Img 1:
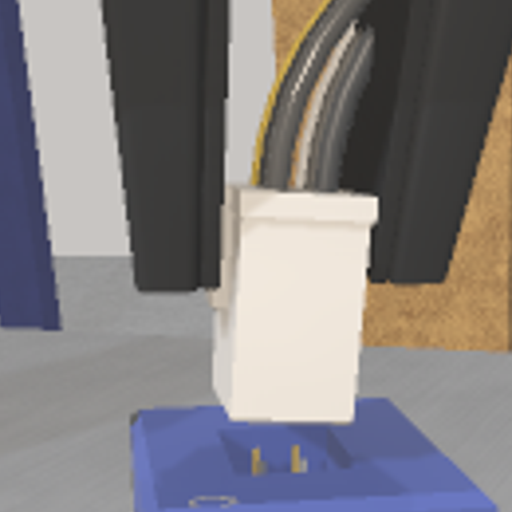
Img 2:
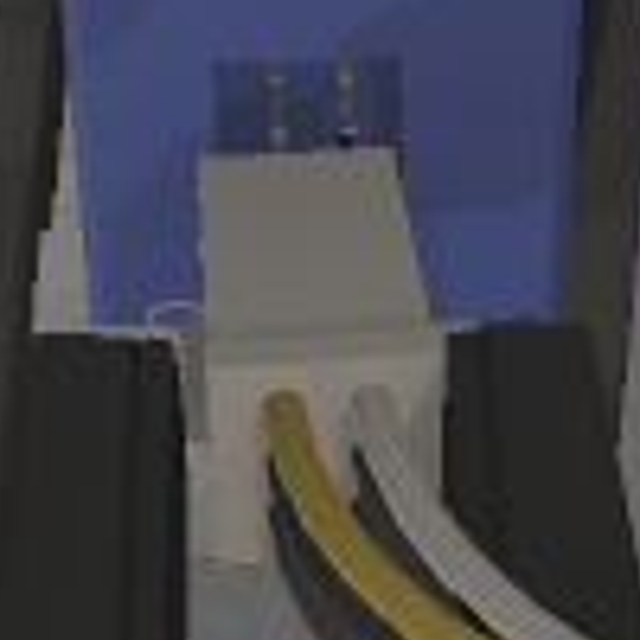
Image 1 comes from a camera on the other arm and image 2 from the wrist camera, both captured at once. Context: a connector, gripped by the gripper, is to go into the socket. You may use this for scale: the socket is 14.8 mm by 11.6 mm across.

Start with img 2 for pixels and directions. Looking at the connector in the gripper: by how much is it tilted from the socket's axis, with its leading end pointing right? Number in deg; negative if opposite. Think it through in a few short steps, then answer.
Leading end at [296, 240]
10 mm back along its center line: [311, 349]
If it were straight, that would be at [297, 352]
The difference has a component of 13.9 px right
At about 18.75 px/mm, that's 13.9 / 18.75 = 0.7 mm
Its rear end leans asin(0.7 / 10) = 4° that way, so its leading end points left
=> -4
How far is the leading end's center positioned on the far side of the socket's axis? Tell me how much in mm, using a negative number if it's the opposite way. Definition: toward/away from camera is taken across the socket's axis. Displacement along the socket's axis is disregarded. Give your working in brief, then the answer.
Img 2: leading end at [296, 240], socket at [313, 155]
Img 1: leading end at [278, 405], socket at [284, 448]
Let g be the gap along the axis, d the offset away from img 2's camera, and s the offset to the right in img 2
s ≈ -1.1 mm
In img 2 it looks 5.3 mm out along the axis: 0.62 g + 0.78 d + 0.01 s = 5.3
In img 1 it looks 4.0 mm out along the axis: 0.95 g - 0.29 d + 0.05 s = 4.0
Solving: g = 5.1 mm, d = 2.7 mm
=> 2.7
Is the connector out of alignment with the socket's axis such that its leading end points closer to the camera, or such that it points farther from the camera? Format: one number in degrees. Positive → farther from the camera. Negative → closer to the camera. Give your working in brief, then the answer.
Leading end at [296, 240]
10 mm back along its center line: [311, 349]
If it were straight, that would be at [297, 352]
The difference has a component of 3.1 px closer to the camera
At about 12.2 px/mm, that's 3.1 / 12.2 = 0.3 mm
Its rear end leans asin(0.3 / 10) = 2° that way, so its leading end points farther from the camera
=> 2
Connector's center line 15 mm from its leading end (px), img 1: [289, 240]
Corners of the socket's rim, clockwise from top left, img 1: [216, 429], [326, 424], [360, 468], [235, 475]
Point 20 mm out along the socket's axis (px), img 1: [284, 238]
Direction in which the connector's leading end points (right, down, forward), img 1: [-0.06, 0.95, 0.32]
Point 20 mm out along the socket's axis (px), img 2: [318, 379]
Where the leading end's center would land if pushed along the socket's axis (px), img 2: [296, 189]
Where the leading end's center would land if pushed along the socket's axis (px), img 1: [278, 457]
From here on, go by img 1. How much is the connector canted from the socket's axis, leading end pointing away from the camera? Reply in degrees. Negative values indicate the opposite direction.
-2
